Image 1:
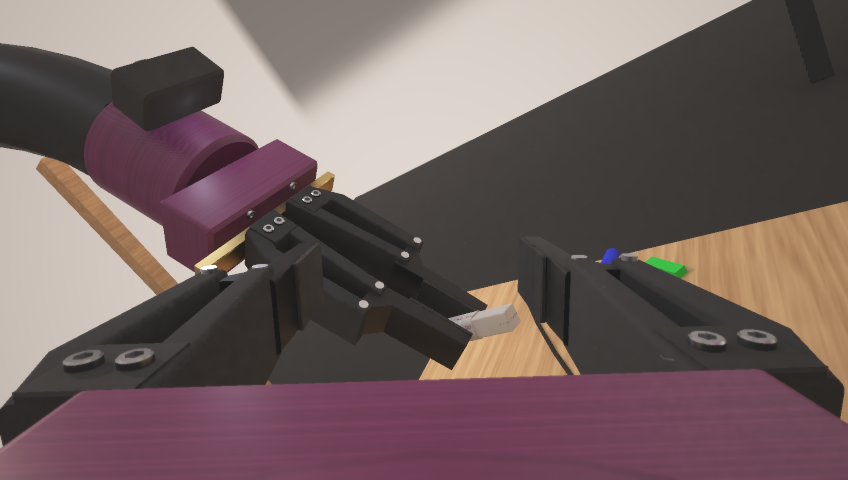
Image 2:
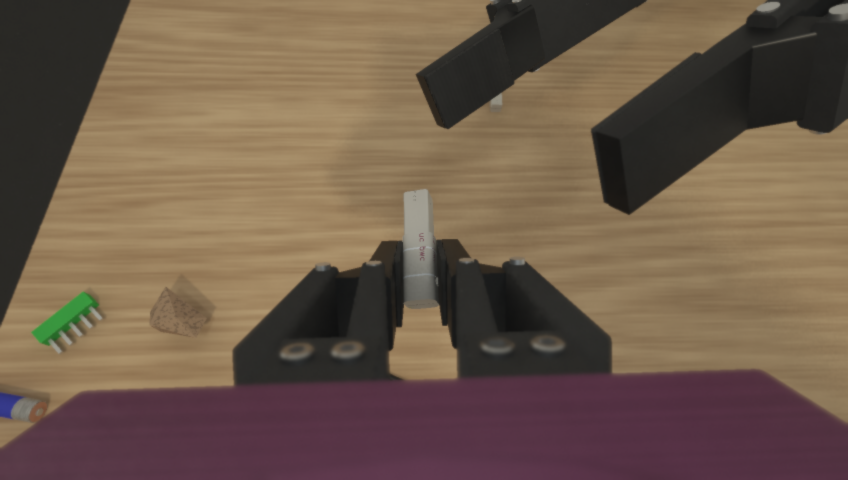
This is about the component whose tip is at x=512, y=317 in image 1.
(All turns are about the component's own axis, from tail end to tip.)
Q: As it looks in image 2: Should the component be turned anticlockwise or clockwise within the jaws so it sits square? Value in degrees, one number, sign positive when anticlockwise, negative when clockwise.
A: -14
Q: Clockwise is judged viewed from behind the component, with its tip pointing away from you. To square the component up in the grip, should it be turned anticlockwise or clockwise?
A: clockwise
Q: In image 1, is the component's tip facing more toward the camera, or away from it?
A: toward
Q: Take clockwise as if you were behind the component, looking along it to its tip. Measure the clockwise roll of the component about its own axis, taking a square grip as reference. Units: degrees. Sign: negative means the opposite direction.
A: -14
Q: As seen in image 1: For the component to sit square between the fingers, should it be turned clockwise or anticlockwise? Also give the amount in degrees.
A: 14° anticlockwise
